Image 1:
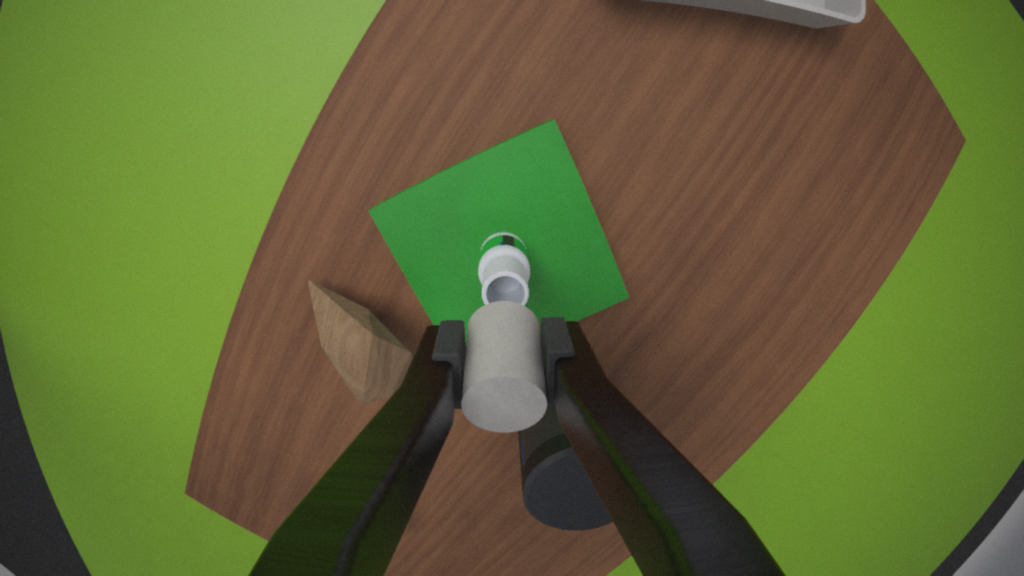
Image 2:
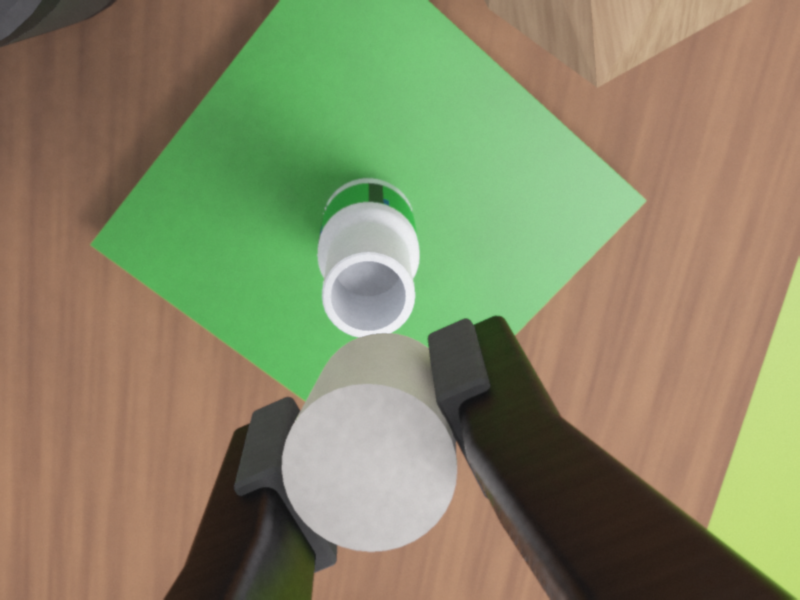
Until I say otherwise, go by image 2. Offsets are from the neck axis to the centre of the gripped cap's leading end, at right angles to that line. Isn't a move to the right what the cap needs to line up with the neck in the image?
No
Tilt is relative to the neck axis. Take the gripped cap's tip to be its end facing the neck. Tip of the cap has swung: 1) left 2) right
2
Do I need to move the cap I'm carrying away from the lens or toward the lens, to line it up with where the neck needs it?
I need to move it toward the lens.
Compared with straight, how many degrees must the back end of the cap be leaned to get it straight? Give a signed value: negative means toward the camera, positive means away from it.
+12°
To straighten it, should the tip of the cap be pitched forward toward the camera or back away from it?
The tip should be pitched forward toward the camera.
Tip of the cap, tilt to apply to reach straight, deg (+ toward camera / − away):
12°
